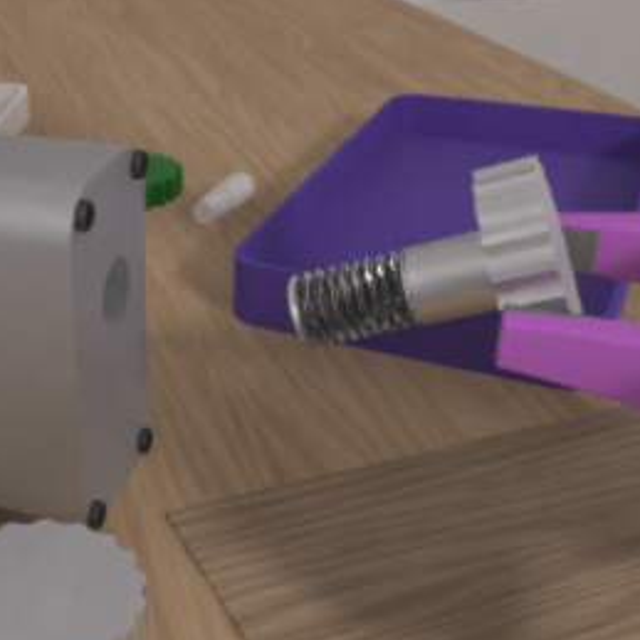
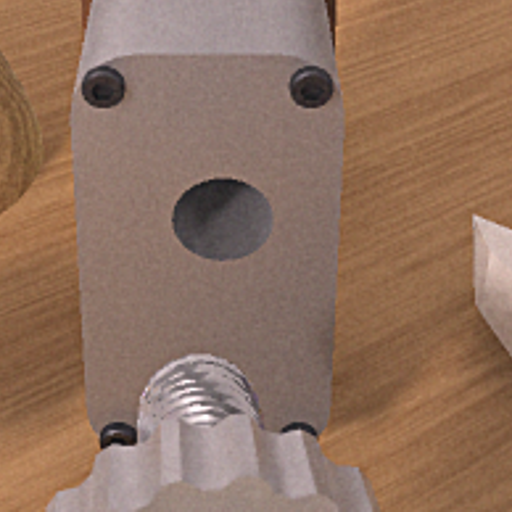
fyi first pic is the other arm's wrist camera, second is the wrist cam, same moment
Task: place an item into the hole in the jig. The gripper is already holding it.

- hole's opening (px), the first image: (116, 293)
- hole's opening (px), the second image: (222, 220)
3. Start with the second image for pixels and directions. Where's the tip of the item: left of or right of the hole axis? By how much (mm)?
left, 3.3 mm
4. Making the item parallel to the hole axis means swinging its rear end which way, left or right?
left
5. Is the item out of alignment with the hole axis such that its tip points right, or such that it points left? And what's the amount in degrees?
left, 3°
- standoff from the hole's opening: 42.1 mm
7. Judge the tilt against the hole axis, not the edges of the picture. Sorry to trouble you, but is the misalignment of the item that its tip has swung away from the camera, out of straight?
Yes
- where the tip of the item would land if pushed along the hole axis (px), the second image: (202, 203)
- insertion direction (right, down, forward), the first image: [-0.93, -0.13, 0.35]
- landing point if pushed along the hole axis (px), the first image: (110, 285)
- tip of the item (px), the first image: (301, 312)
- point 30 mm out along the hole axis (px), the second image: (223, 360)
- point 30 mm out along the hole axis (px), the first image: (247, 311)
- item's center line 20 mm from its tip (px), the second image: (206, 497)
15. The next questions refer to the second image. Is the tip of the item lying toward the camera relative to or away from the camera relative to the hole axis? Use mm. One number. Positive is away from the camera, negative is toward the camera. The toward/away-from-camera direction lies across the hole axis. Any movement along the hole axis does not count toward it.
-3.4
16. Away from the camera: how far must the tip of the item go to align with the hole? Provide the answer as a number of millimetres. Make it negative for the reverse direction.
3.4
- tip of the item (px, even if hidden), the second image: (198, 412)
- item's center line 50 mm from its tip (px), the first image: (554, 254)
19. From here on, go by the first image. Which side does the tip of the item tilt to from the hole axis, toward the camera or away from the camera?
away
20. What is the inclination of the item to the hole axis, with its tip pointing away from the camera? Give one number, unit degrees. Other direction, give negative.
7
